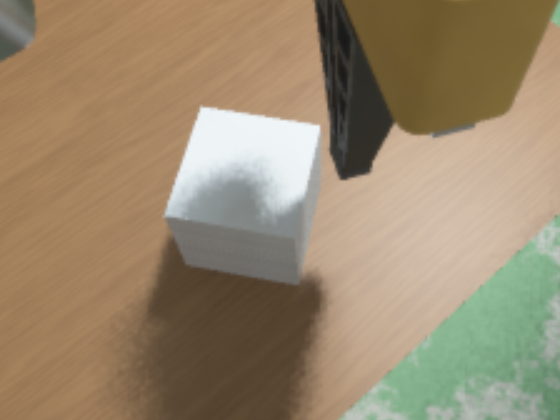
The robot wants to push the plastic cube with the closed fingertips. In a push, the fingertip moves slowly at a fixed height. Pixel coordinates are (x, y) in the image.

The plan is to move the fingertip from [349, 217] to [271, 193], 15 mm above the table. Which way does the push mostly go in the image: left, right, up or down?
left

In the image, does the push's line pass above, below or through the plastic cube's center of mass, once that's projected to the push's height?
Above it

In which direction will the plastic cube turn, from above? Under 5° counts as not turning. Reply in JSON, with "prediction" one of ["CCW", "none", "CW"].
{"prediction": "CCW"}
